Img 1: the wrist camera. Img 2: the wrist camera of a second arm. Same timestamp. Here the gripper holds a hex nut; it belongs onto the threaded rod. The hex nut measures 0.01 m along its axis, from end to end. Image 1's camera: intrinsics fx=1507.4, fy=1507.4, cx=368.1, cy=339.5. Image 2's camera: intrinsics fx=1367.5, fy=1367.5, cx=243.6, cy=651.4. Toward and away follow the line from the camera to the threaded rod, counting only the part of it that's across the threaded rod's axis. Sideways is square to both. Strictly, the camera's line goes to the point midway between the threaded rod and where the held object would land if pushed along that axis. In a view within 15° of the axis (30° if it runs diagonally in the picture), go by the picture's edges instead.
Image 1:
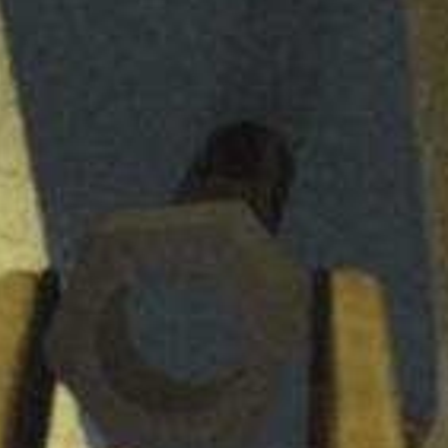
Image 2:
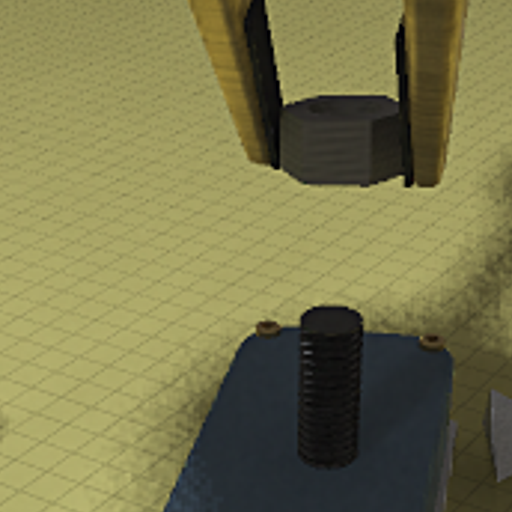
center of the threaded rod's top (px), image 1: [217, 234]
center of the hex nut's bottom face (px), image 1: [194, 313]
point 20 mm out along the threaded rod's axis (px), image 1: [189, 297]
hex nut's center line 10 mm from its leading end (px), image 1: [171, 343]
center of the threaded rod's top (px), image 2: [331, 317]
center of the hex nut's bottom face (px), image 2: [344, 171]
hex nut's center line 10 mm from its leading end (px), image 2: [345, 108]
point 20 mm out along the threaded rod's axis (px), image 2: [334, 209]
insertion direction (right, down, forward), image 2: [0.02, 0.77, 0.64]
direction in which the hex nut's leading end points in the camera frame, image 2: [0.03, 0.84, 0.55]
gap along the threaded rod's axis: 26.4 mm
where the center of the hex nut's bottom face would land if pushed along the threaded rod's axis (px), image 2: [339, 317]
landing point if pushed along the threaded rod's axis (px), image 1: [230, 227]
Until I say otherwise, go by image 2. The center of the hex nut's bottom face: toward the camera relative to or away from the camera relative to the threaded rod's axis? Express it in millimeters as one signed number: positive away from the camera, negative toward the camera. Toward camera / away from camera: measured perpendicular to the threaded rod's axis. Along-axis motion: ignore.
0.4
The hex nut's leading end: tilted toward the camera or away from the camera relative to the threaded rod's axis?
toward
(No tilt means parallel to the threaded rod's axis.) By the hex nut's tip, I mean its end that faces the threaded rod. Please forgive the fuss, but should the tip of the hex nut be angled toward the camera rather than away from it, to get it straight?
No
